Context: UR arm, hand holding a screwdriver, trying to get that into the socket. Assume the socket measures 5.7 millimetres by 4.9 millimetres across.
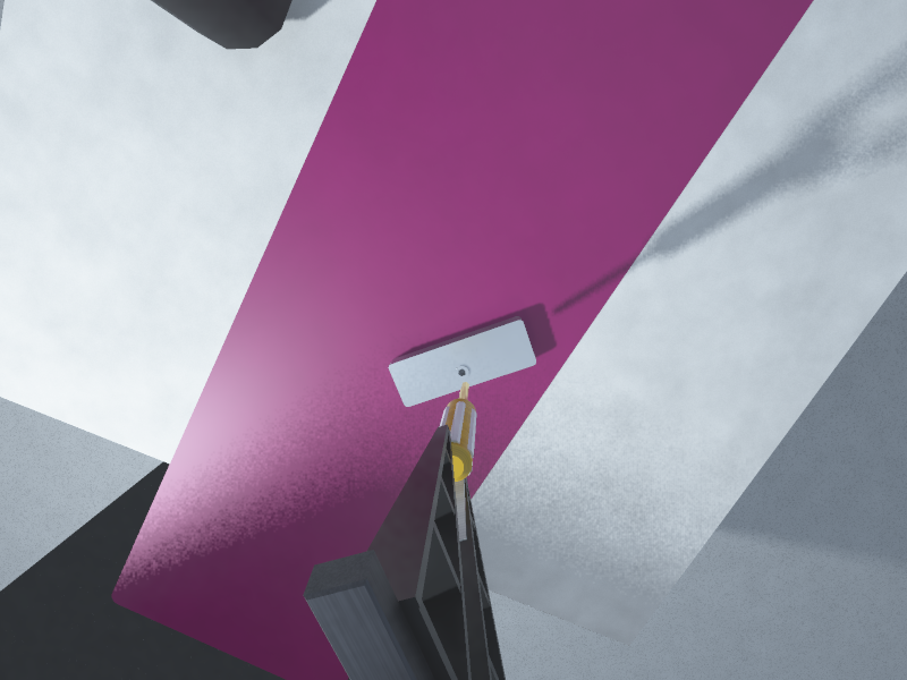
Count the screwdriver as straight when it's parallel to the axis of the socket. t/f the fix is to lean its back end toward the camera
false
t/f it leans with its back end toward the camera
true
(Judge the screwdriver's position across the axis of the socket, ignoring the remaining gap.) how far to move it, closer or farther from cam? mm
farther, 5 mm
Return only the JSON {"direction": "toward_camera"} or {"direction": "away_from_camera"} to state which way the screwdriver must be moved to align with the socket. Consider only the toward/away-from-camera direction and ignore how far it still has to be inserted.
{"direction": "away_from_camera"}
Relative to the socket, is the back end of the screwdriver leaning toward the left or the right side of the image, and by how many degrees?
Toward the left side, 3 degrees
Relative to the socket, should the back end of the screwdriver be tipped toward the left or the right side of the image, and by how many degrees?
Toward the right side, 3 degrees
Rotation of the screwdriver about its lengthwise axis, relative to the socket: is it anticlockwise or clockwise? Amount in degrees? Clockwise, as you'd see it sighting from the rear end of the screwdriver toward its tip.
Unclear from this view: probably between 13° clockwise and 27° anticlockwise. I'd look again from closer, or from another side.
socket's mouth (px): (462, 372)
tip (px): (465, 385)
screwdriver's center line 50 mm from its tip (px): (460, 414)
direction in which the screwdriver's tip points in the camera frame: [0.08, -0.19, 0.98]
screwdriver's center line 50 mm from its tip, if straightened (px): (465, 421)
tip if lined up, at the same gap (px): (461, 392)
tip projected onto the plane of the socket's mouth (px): (465, 366)
